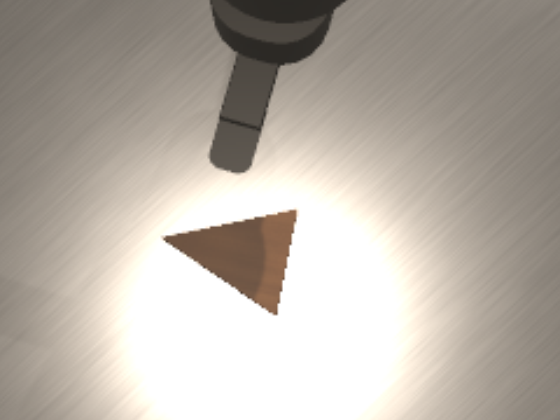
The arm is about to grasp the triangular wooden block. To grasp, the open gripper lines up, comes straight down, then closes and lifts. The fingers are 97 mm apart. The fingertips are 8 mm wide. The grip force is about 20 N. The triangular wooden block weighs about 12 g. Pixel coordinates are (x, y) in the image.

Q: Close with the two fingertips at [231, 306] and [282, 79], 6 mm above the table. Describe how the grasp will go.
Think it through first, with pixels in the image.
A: Way in: clear.
The fingers overlap it by 11 mm from their tips.
Width at the pads: 32 mm
Once gripped, the pads press on it about 25° from head-on.
Weight: about 12 g
Center of mass: [245, 255], 1 mm horizontally from the middle of where it's gripped
The pads can hold that.
Answer: It's held firmly, and lifts cleanly.
